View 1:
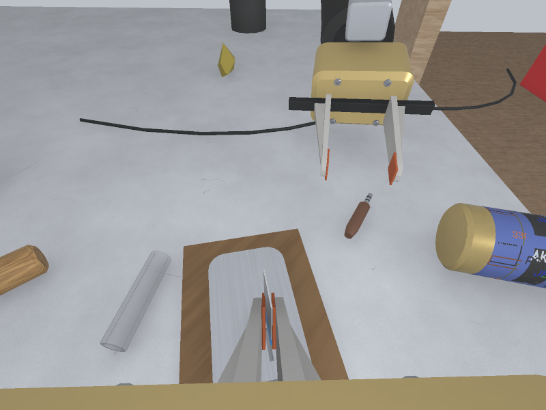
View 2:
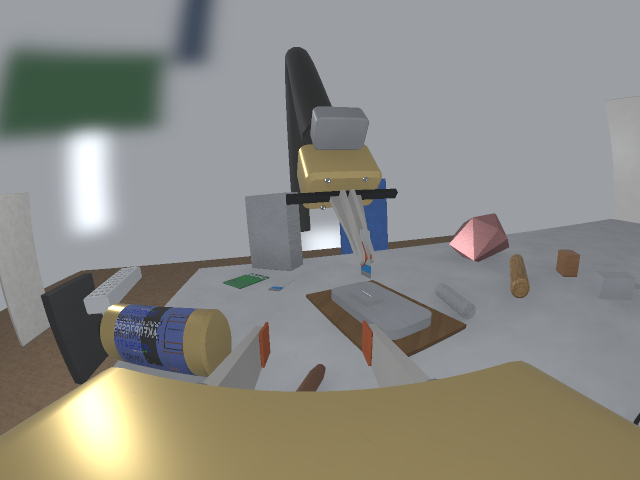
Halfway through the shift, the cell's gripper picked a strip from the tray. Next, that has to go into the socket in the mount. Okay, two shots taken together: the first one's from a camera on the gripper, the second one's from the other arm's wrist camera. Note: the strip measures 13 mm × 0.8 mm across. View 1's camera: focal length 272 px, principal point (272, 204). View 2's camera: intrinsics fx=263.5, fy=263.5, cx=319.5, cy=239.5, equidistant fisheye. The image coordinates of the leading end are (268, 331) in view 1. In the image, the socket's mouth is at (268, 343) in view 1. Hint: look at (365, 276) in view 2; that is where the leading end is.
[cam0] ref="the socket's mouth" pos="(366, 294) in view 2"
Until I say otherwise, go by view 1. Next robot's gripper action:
It's lined up and straight, so push it straight in.
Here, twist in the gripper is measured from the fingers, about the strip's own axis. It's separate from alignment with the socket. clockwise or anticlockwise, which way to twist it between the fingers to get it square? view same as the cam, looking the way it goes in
clockwise
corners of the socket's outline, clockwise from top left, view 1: (264, 327), (267, 327), (273, 360), (270, 360)
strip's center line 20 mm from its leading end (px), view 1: (268, 310)
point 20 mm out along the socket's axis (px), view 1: (268, 326)
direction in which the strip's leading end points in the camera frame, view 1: [-0.01, 0.70, 0.72]
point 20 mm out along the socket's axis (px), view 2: (365, 269)
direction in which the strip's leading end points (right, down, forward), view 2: [0.06, 0.98, 0.18]
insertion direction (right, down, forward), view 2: [0.06, 0.98, 0.17]
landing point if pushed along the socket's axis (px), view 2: (366, 294)
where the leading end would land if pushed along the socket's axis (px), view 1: (268, 343)
